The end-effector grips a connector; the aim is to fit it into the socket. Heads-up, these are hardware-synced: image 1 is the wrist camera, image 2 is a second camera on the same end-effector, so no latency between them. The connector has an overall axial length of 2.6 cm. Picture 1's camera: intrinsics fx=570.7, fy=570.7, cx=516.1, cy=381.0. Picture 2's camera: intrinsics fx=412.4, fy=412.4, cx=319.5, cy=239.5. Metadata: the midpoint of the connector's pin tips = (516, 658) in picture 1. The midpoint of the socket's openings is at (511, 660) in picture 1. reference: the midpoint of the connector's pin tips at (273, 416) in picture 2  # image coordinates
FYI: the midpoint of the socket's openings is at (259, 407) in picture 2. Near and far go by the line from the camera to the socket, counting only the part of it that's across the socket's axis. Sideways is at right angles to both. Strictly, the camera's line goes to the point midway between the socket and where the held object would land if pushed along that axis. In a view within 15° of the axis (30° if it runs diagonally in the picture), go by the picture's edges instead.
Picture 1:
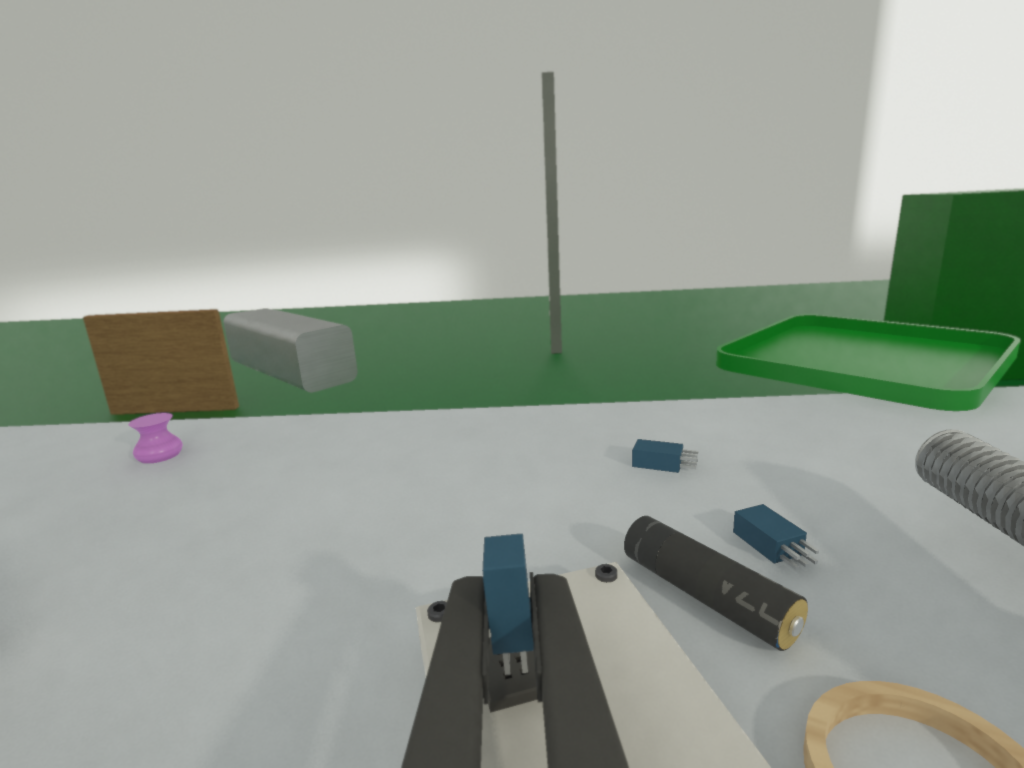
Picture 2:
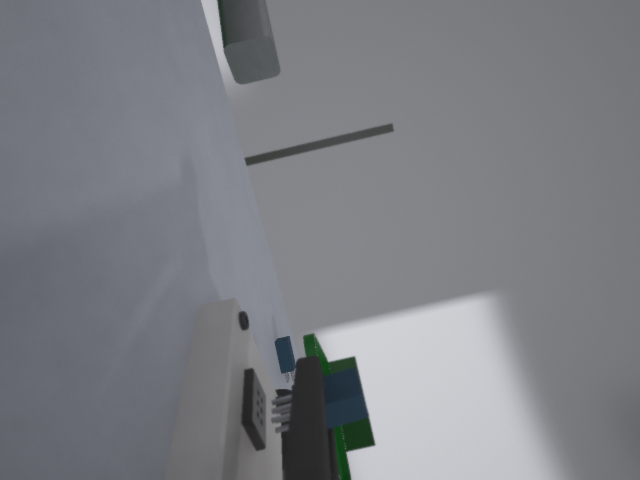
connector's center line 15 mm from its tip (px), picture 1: (508, 596)
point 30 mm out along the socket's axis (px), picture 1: (503, 539)
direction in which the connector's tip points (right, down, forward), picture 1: [0.10, 0.96, 0.27]
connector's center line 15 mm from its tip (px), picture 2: (325, 401)
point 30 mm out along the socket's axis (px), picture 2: (362, 384)
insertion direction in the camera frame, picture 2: [-0.97, 0.22, 0.02]
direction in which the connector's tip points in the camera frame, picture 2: [-0.96, 0.27, 0.00]
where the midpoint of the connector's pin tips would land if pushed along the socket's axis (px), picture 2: (259, 419)
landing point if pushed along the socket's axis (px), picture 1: (517, 674)
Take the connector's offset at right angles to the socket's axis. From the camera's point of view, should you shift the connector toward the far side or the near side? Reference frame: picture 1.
The far side
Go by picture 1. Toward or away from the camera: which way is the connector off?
Toward the camera
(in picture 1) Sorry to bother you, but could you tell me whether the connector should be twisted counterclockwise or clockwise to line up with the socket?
Counterclockwise
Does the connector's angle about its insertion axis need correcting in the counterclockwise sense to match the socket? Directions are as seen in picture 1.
Yes.
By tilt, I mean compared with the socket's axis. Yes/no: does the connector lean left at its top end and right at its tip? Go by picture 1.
yes
